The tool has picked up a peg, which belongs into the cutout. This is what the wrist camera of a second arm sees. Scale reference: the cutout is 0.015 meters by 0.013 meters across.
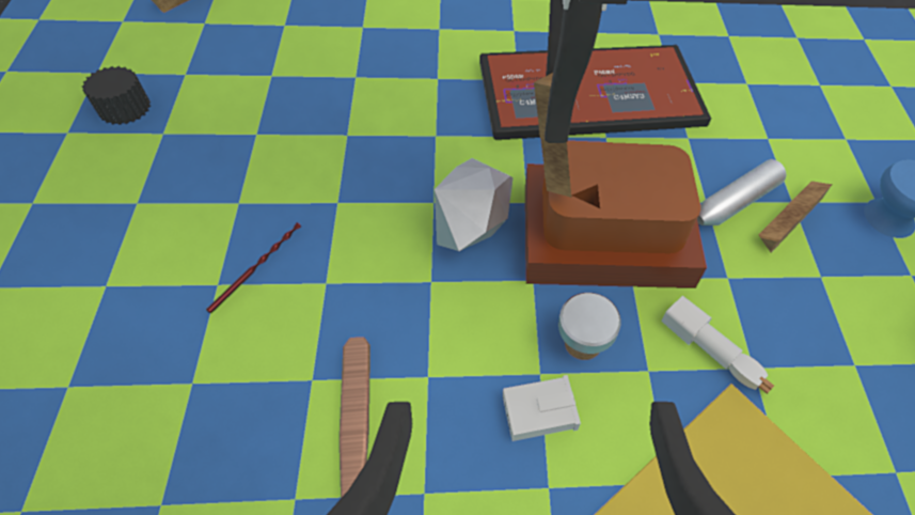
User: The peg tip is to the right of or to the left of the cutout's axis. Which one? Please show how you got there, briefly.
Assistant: Tip at [562, 190], cutout at [589, 195]
Gap along the axis ≈ 5.6 mm
Pushed straight in, it lands at [561, 198]
Its miss has a component of 27.4 px to the left
Scale that way ≈ 2.22 px/mm
Offset = 27.4 / 2.22 = 12.3 mm
=> left
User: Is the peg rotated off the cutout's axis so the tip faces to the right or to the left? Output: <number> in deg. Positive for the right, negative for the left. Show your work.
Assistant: Tip at [562, 190]
50 mm back along its center line: [553, 95]
If it were straight, that would be at [577, 103]
The difference has a component of 25.7 px to the left
At about 2.62 px/mm, that's 25.7 / 2.62 = 9.8 mm
Its top leans asin(9.8 / 50) = 11° that way, so its tip points to the right
=> 11
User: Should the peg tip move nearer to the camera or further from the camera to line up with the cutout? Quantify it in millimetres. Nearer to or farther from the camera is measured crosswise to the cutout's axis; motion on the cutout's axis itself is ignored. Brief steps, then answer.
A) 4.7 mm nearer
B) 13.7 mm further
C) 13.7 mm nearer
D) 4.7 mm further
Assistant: Tip at [562, 190], cutout at [589, 195]
Gap along the axis ≈ 5.6 mm
Pushed straight in, it lands at [561, 198]
Its miss has a component of 7.9 px nearer to the camera
Scale that way ≈ 1.68 px/mm
Offset = 7.9 / 1.68 = 4.7 mm
=> D
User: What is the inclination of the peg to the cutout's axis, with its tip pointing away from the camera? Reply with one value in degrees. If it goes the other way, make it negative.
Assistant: -4
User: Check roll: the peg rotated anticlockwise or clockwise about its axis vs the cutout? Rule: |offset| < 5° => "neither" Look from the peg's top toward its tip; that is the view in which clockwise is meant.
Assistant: neither
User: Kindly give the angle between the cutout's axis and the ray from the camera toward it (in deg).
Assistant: 41°
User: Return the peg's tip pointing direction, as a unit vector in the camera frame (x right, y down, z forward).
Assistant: [0.11, 0.65, 0.75]
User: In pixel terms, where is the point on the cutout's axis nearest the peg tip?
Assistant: [591, 187]
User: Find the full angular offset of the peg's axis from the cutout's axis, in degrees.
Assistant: 12°
